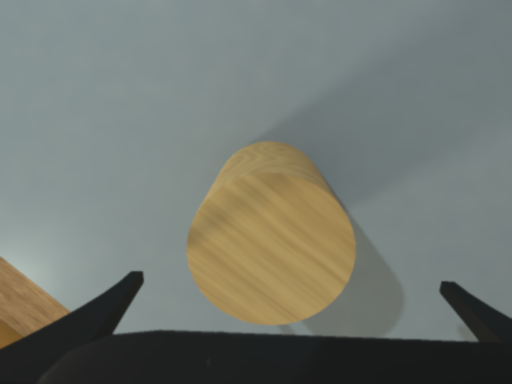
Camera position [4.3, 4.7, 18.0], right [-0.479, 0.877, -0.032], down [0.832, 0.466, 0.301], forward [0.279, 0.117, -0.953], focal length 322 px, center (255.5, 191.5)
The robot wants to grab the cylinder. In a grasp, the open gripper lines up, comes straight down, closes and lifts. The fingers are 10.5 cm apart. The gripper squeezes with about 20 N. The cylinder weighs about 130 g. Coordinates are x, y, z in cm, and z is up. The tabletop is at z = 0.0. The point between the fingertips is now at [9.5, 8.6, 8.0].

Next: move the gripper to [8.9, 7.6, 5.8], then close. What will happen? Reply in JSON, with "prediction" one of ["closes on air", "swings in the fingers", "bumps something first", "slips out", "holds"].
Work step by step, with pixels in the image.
Open fingertips: [147, 225] and [404, 232]
Their height above the table: 5.8 cm
Way in: clear.
The fingers overlap it by 1.5 cm from their tips.
Width at the pads: 6.1 cm
Once gripped, the pads press on it about 5° from head-on.
Weight: about 130 g
Center of mass: [269, 218], 0.4 cm horizontally from the middle of where it's gripped
The pads can hold that.
Answer: {"prediction": "holds"}

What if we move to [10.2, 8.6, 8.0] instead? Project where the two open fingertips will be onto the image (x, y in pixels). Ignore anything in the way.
[136, 290] and [427, 300]

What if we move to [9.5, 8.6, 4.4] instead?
[171, 234] and [400, 241]
